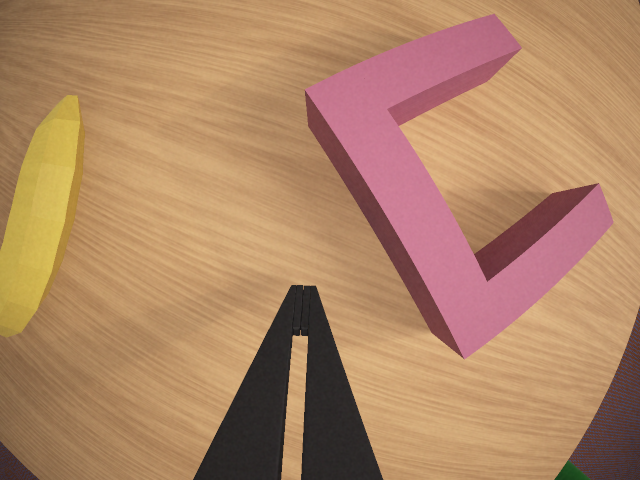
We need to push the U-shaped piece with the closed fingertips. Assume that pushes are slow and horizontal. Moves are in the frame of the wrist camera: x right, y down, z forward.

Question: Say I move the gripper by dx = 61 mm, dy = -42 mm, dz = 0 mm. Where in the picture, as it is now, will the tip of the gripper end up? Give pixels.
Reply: [465, 174]

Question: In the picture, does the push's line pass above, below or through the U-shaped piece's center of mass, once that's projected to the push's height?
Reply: Through it

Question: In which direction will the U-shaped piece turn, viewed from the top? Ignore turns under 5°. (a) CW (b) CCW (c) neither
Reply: c

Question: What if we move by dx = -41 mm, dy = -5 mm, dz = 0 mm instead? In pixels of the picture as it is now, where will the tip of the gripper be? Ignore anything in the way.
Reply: [193, 273]

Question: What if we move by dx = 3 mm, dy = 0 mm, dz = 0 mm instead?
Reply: [311, 288]
